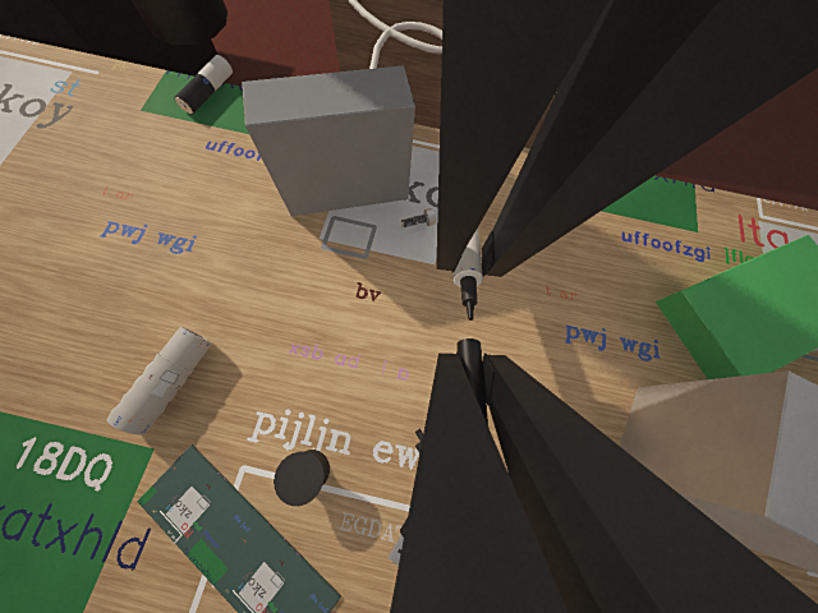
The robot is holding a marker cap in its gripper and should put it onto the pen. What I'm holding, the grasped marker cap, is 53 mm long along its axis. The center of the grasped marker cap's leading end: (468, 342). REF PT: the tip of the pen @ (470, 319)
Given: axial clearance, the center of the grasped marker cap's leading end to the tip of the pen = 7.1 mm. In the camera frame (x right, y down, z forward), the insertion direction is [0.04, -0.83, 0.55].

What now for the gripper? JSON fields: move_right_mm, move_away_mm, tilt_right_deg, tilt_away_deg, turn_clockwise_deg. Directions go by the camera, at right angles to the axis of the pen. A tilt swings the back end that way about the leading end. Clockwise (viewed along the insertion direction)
{"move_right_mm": 1.6, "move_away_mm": -8.1, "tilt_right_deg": 0, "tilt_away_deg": -4, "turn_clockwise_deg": 0}
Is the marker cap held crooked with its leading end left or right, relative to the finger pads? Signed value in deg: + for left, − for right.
0
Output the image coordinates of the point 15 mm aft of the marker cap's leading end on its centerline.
(471, 376)
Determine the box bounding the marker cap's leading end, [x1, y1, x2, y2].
[456, 338, 480, 347]
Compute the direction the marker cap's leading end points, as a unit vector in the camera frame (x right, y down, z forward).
[0.02, -0.87, 0.49]
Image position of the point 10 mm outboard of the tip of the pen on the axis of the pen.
(472, 339)
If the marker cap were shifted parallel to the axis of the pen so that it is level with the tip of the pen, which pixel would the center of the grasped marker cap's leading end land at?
(467, 328)
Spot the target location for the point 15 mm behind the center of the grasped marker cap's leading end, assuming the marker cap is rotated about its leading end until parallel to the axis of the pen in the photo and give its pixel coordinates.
(470, 375)
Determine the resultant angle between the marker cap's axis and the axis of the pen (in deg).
4°
